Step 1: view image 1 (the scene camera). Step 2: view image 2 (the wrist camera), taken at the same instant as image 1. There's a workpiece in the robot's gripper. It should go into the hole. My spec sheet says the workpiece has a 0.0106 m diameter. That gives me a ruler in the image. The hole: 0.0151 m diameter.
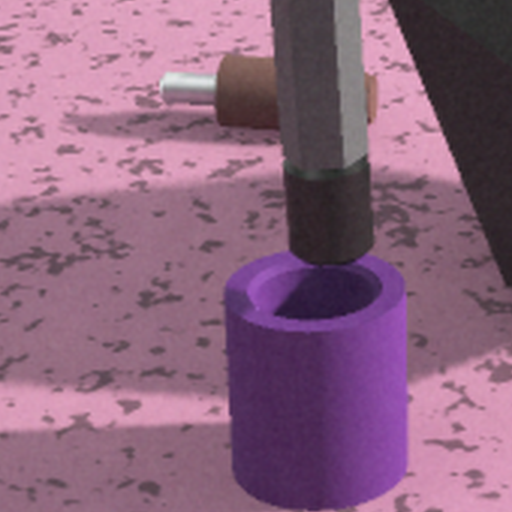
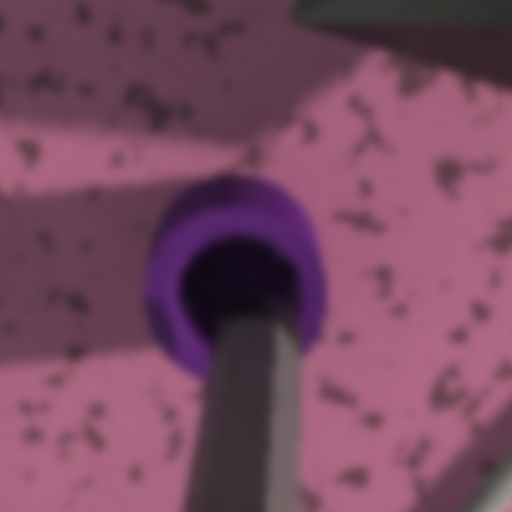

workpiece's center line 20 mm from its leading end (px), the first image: (321,100)
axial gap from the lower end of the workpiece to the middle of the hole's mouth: 7 mm
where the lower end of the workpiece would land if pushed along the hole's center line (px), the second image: (257,322)

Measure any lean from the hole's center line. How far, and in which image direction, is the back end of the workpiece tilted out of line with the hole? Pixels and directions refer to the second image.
2° to the left

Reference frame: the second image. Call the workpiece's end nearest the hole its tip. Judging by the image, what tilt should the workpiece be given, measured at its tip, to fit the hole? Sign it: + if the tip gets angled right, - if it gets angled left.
-2°
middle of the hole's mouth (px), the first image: (314,288)
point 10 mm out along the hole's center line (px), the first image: (312,216)
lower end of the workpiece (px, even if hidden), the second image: (258,335)
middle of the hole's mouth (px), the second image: (236,298)
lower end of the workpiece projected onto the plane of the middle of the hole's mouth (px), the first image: (333,300)

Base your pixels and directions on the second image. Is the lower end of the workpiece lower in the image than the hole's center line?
yes
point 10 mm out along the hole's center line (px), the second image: (236,316)

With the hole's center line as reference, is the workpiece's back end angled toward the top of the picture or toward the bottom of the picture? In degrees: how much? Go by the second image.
1° up
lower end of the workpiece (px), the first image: (332,251)
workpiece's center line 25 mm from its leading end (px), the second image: (253,384)

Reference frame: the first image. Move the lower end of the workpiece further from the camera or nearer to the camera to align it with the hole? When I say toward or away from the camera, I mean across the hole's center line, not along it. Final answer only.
further

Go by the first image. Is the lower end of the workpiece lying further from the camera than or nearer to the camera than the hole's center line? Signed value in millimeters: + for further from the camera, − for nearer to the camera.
-3
